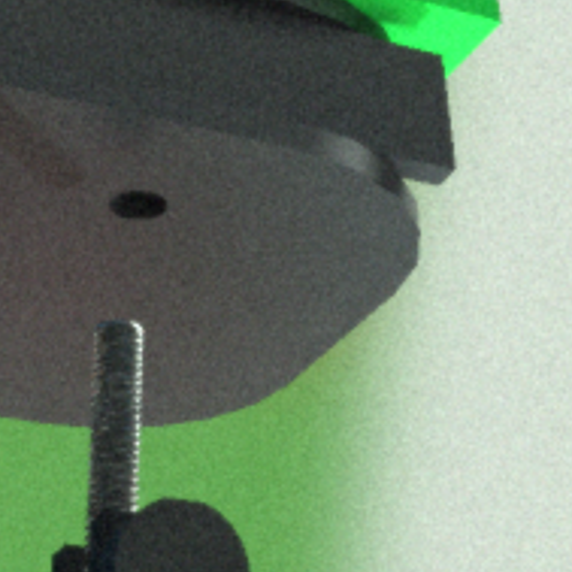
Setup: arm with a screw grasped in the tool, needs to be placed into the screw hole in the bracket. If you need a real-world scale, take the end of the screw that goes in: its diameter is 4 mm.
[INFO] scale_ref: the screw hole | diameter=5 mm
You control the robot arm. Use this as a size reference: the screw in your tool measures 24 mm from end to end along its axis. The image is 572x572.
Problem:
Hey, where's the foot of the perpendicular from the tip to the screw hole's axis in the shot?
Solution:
(134, 306)

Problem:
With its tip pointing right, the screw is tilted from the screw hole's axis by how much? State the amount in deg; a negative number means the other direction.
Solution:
0

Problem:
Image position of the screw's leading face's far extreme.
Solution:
(118, 337)

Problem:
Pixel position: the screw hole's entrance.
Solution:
(138, 205)

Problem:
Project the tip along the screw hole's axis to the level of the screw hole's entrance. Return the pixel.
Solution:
(123, 228)

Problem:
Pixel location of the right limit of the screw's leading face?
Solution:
(143, 328)

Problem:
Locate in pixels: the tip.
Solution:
(119, 328)

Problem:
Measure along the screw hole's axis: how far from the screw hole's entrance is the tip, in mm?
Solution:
8.8 mm

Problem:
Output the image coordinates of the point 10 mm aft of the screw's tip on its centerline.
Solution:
(114, 455)

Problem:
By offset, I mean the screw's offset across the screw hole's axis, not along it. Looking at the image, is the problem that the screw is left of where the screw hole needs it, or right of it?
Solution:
It's left of it.

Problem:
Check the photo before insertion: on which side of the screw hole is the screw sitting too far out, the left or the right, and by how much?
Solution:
The left, 1.2 mm

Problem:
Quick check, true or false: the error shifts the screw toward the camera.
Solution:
False

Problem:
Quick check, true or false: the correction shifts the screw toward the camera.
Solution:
True
